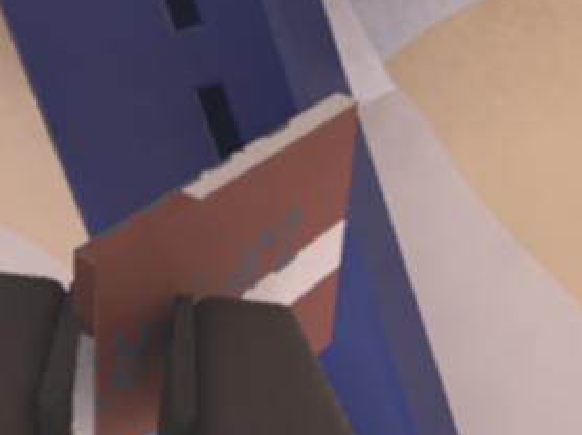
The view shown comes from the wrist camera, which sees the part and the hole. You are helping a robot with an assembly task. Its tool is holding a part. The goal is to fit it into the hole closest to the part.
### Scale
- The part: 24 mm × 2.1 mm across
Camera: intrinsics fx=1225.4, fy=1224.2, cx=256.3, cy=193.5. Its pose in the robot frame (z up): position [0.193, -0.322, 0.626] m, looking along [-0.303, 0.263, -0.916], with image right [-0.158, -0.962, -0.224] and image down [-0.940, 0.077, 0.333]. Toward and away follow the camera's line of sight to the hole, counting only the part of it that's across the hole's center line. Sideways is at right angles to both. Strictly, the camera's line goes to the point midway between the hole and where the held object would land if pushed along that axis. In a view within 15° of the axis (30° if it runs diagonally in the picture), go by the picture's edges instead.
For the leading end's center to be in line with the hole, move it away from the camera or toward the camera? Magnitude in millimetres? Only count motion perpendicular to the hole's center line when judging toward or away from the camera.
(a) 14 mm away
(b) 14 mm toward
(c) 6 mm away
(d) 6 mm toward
c
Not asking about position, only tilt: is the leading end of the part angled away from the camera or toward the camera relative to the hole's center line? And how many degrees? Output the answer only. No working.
Toward, 15.2°
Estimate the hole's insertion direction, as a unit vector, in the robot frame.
[0.00, 0.00, -1.00]
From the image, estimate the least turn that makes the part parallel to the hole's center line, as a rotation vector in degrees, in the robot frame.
[22, 2, 0]
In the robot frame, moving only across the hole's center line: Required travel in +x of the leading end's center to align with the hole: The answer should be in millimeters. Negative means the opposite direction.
-1
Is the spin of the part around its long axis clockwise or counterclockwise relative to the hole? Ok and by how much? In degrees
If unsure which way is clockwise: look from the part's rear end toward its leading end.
Clockwise, 26.2°
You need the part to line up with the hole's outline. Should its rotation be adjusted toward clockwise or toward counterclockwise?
It should be adjusted toward counterclockwise.
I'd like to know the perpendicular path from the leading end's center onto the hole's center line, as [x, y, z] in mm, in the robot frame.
[-0.5, 9.2, 0.0]
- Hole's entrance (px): (249, 210)
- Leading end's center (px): (334, 223)
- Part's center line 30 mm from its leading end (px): (103, 394)
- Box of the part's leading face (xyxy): [311, 92, 360, 341]
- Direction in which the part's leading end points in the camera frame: [0.57, -0.37, 0.74]
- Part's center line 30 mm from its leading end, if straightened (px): (255, 391)
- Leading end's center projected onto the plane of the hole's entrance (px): (346, 197)
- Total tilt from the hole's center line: 22.4°
